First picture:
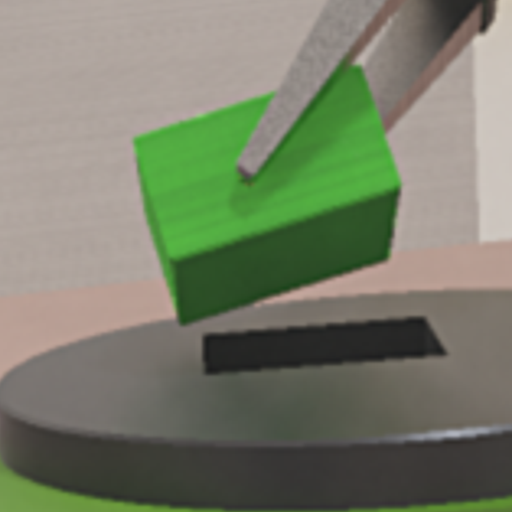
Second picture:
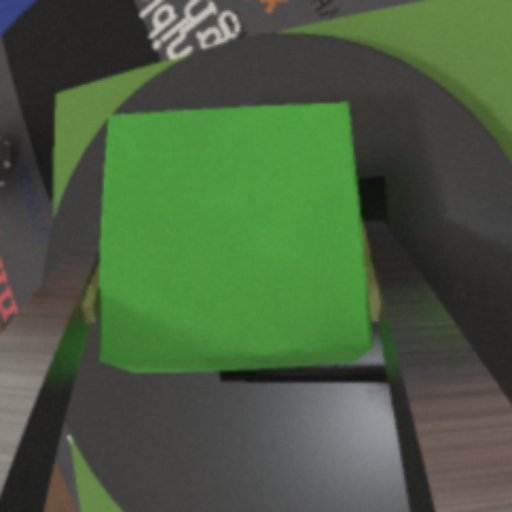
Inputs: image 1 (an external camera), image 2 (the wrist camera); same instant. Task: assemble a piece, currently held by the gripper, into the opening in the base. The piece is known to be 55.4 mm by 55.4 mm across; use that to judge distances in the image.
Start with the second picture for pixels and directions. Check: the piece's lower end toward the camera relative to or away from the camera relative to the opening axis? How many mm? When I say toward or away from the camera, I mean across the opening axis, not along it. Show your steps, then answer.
The second picture: leading end at [239, 262], opening at [297, 285]
The first picture: leading end at [285, 261], opening at [318, 344]
Let g be the gap along the axis, d the offset away from the second picture's camera, and s the offset downward in the second picture
s ≈ -7.0 mm
In the second picture it looks 14.3 mm out along the axis: 0.41 g + 0.91 d + 0.05 s = 14.3
In the first picture it looks 20.5 mm out along the axis: 0.98 g - 0.18 d = 20.5
Solving: g = 22.1 mm, d = 6.2 mm
=> 6.2 mm away

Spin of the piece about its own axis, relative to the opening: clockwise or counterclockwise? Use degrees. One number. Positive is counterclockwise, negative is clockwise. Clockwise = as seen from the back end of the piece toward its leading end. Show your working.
Across its leading end, its midline runs from [138, 267] to [343, 256]
Matched to the opening, that would run from [138, 262] to [343, 261]
So it's rolled about 3° counterclockwise
=> 3

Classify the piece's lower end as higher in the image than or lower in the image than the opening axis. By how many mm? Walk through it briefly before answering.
Leading end at [239, 262], opening at [297, 285]
Gap along the axis ≈ 22.0 mm
Pushed straight in, it lands at [276, 262]
Its miss has a component of 24.0 px up in the image
Scale that way ≈ 3.45 px/mm
Offset = 24.0 / 3.45 = 7.0 mm
=> 7.0 mm higher

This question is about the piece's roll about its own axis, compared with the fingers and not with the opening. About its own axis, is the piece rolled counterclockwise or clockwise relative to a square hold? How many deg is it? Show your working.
Across its leading end, its midline runs from [138, 267] to [343, 256]
Square in the fingers, that would run from [138, 262] to [343, 261]
So it's rolled about 3° counterclockwise
=> 3° counterclockwise

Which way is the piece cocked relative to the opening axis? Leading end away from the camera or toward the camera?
away

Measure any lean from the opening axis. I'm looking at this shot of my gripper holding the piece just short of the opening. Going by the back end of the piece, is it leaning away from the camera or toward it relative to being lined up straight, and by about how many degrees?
Toward the camera, 26°

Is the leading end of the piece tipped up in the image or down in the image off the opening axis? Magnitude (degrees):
14° down

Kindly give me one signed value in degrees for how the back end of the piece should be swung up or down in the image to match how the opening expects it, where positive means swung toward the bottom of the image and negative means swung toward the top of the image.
+14°
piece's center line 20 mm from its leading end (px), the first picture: [261, 186]
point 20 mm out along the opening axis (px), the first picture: [314, 263]
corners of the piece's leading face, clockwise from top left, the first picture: [174, 261], [399, 189], [388, 261], [183, 326]
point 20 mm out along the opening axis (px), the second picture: [265, 288]
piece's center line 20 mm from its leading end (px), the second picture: [233, 239]
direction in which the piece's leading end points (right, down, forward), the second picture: [-0.07, 0.36, 0.93]
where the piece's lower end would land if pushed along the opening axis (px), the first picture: [290, 351]

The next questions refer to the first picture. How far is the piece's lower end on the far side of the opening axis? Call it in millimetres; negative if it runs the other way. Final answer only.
-6.3

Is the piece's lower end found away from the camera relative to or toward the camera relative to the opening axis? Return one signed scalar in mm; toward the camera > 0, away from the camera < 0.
6.3
